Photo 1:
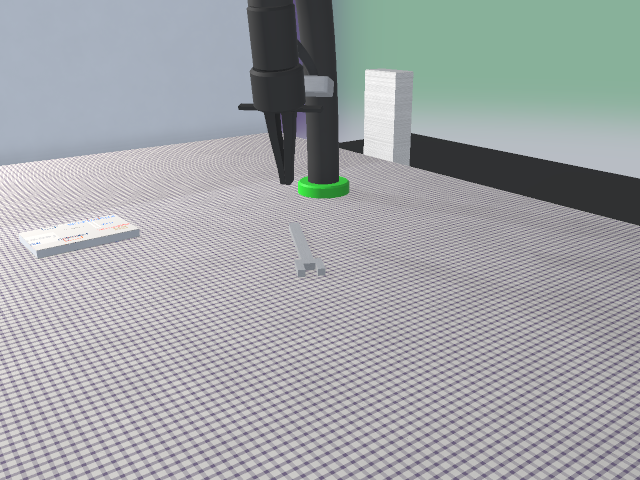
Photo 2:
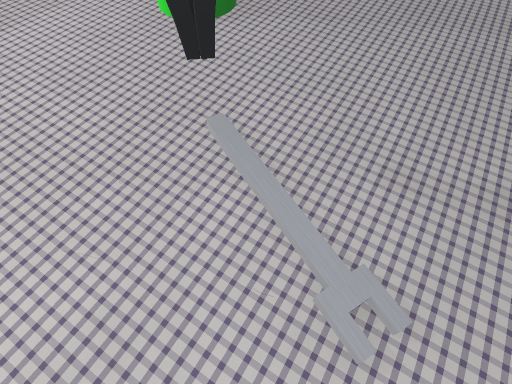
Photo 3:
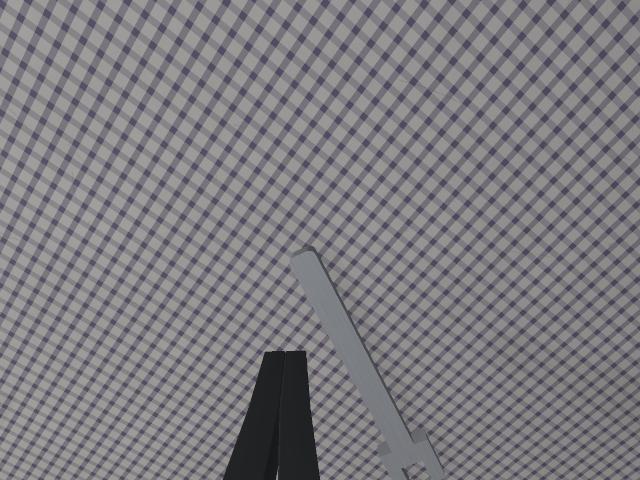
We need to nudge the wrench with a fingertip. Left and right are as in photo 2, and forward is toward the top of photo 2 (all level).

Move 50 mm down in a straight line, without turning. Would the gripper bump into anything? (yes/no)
no
